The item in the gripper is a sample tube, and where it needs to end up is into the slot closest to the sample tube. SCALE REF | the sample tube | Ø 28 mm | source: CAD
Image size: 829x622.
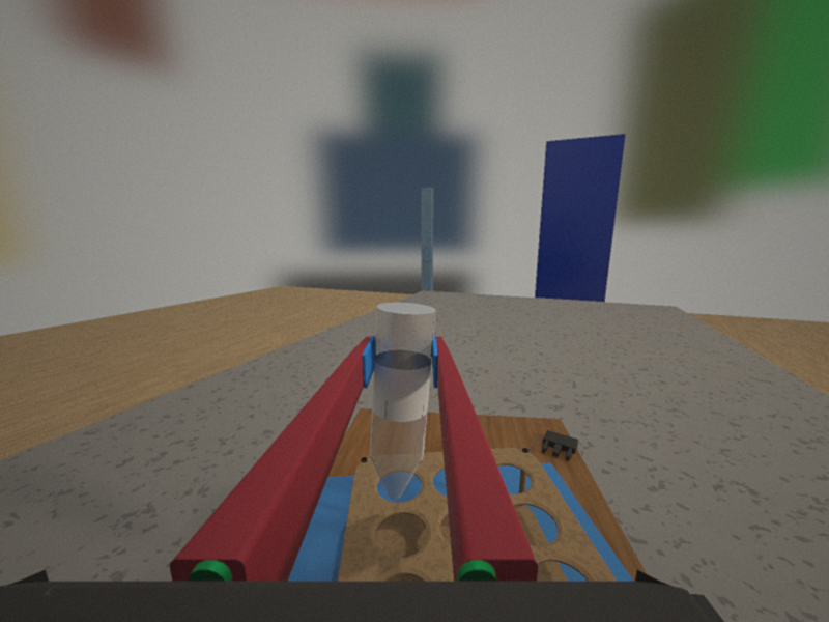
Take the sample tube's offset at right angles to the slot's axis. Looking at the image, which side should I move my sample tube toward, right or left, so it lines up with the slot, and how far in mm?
Right, 3.1 mm
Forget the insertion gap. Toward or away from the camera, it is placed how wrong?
Too far away from the camera
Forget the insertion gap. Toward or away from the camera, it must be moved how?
Toward the camera
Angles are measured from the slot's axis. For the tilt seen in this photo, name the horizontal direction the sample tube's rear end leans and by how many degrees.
Right, 4°
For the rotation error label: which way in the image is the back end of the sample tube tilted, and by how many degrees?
Right, 4°
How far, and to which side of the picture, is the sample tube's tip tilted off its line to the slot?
4° to the left
